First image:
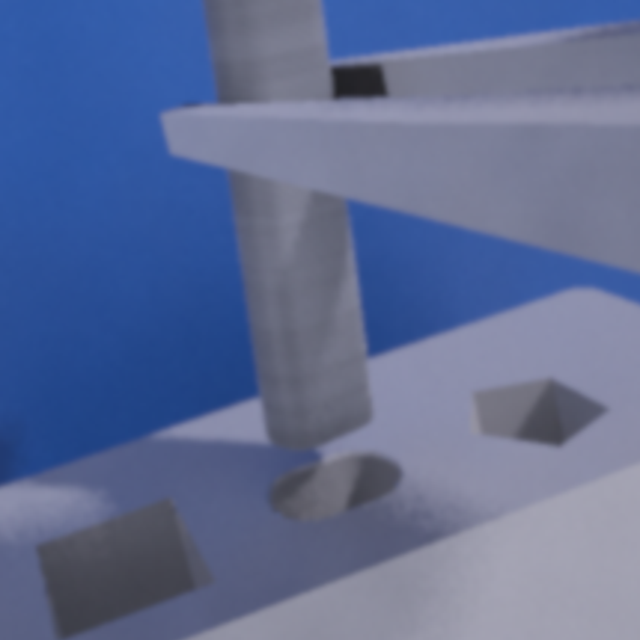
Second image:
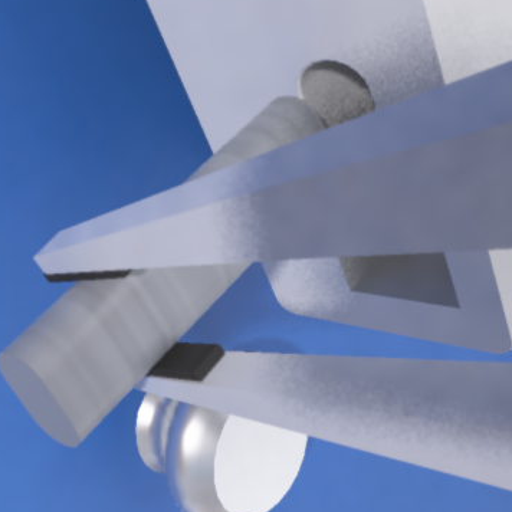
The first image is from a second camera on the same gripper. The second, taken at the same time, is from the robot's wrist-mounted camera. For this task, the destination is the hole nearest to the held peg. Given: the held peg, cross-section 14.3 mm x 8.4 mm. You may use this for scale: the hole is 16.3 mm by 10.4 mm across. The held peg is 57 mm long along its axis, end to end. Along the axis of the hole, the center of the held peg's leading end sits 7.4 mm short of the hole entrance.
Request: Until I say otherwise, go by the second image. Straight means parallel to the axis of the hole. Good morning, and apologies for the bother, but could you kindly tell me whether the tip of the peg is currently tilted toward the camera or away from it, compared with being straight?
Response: Away
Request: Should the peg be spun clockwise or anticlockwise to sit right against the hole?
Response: clockwise
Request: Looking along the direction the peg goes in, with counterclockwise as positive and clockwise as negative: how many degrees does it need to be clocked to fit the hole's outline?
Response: -13°
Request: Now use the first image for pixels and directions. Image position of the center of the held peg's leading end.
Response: (319, 422)
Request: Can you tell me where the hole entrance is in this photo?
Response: (333, 483)
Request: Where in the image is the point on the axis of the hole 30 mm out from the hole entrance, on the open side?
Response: (277, 254)
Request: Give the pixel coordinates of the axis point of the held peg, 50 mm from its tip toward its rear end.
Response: (265, 23)
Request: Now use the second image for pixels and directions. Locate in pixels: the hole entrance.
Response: (339, 111)
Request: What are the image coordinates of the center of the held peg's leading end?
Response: (302, 139)
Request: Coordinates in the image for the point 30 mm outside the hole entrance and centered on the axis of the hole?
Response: (216, 245)
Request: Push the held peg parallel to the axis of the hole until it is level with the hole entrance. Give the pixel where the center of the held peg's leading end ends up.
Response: (330, 108)
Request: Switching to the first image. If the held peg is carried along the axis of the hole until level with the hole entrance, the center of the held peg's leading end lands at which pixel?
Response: (333, 477)
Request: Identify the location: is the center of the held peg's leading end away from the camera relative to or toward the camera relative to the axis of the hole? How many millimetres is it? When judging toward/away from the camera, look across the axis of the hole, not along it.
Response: away, 1.3 mm
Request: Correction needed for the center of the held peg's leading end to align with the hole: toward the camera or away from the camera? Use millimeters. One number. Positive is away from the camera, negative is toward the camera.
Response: -1.3
